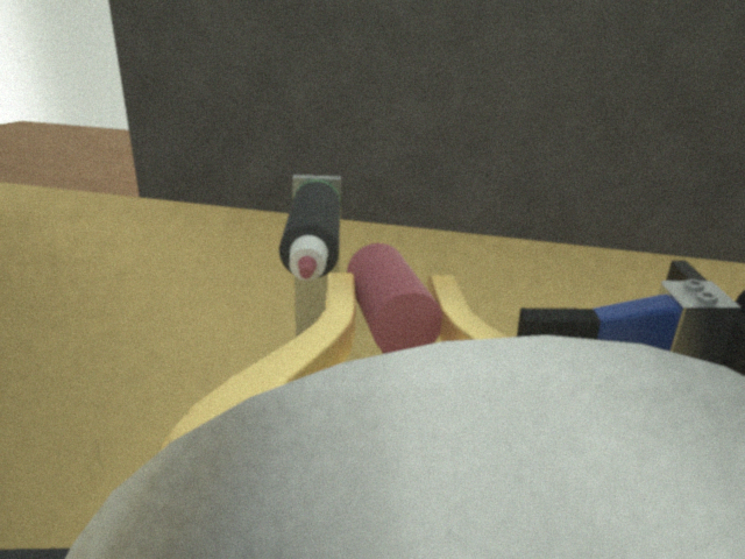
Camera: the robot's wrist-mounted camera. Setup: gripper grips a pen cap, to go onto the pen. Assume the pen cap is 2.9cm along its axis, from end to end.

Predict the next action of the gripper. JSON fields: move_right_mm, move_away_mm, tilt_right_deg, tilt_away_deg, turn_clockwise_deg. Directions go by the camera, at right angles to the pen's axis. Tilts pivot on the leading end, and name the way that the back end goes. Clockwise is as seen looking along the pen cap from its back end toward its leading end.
{"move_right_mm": -18.4, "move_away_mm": 5.5, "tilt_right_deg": -10, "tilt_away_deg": 1, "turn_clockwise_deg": 0}

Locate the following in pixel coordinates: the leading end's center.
(375, 270)

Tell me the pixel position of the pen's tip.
(305, 273)

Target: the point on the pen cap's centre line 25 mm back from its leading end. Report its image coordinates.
(403, 317)

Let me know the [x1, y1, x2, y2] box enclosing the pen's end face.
[299, 267, 311, 278]

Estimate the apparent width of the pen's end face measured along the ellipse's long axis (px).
12 px

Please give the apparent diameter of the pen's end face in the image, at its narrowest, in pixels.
11 px

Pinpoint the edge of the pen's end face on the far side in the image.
(305, 278)

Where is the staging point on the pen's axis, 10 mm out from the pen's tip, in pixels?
(303, 290)

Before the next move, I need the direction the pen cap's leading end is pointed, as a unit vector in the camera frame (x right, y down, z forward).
[-0.23, -0.41, 0.88]

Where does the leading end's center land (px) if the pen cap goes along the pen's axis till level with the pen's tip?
(373, 256)
